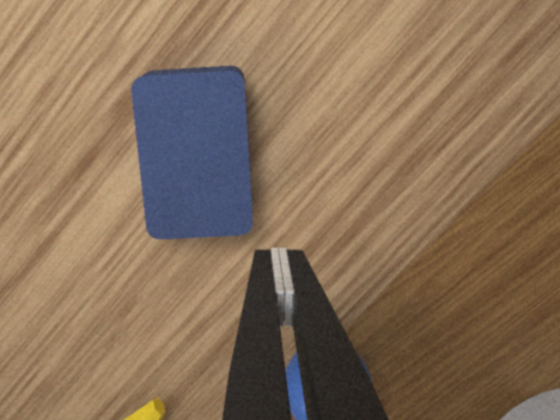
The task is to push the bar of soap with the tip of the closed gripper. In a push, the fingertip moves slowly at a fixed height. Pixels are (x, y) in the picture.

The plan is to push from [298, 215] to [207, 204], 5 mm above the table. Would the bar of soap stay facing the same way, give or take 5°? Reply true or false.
false
